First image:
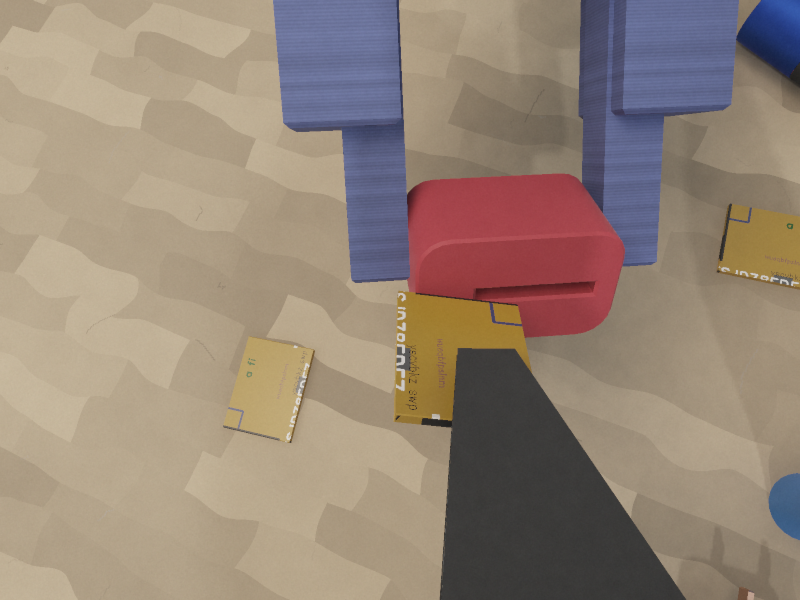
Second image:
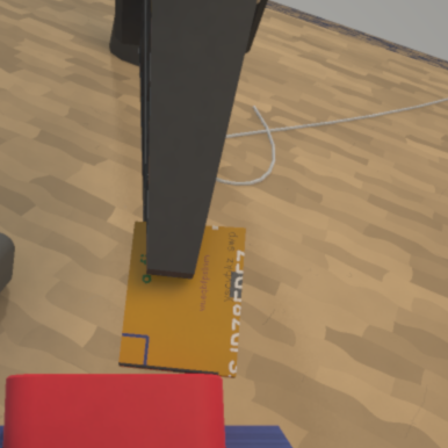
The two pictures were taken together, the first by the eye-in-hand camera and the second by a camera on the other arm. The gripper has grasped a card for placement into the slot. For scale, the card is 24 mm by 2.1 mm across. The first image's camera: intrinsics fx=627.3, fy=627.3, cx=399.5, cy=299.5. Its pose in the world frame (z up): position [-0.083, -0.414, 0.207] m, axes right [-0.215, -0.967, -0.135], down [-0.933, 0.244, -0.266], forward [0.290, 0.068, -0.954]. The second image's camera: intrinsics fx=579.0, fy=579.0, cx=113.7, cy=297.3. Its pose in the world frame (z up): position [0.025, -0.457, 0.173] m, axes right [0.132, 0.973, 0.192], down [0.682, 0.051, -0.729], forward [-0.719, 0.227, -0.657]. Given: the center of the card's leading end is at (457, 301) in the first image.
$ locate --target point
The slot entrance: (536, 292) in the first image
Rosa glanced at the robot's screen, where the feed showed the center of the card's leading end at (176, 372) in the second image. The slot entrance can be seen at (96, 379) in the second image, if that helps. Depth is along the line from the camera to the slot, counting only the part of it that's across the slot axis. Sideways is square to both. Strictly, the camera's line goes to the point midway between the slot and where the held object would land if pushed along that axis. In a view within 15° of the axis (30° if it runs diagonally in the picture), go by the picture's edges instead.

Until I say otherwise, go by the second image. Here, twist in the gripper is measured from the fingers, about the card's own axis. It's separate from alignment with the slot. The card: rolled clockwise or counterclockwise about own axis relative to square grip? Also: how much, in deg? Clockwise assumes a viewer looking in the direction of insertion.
8° clockwise
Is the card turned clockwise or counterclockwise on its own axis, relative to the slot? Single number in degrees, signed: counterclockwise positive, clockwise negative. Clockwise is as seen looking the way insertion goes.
-8
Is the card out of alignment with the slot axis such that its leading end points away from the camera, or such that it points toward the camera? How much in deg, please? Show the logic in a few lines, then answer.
Leading end at (176, 372)
20 mm back along its center line: (184, 278)
If it were straight, that would be at (174, 278)
The difference has a component of 0.1 px away from the camera
At about 1.23 px/mm, that's 0.1 / 1.23 = 0.1 mm
Its rear end leans asin(0.1 / 20) = 0° that way
Answer: 0°
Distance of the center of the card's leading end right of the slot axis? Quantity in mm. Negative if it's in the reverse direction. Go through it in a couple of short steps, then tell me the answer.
Leading end at (176, 372), slot at (96, 379)
Gap along the axis ≈ 1.5 mm
Pushed straight in, it lands at (176, 379)
Its miss has a component of 80.4 px right
Scale that way ≈ 4.87 px/mm
Offset = 80.4 / 4.87 = 16.5 mm
Answer: 16.5
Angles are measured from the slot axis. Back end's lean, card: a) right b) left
a
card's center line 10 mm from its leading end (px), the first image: (460, 334)
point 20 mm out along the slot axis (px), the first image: (566, 360)
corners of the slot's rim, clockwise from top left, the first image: (476, 290), (596, 282), (593, 294), (475, 302)
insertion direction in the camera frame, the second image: [0.00, 0.98, -0.22]
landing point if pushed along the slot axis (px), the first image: (456, 296)
